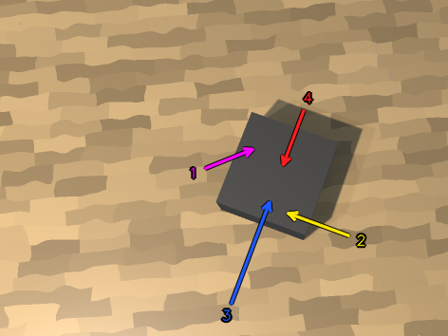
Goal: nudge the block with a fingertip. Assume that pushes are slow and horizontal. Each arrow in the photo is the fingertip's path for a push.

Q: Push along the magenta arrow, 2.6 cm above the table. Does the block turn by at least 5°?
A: Yes

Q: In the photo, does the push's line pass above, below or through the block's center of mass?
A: Above it

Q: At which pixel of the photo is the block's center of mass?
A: [278, 177]

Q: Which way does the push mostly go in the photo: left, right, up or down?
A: right

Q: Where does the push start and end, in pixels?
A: From [205, 168] to [252, 149]
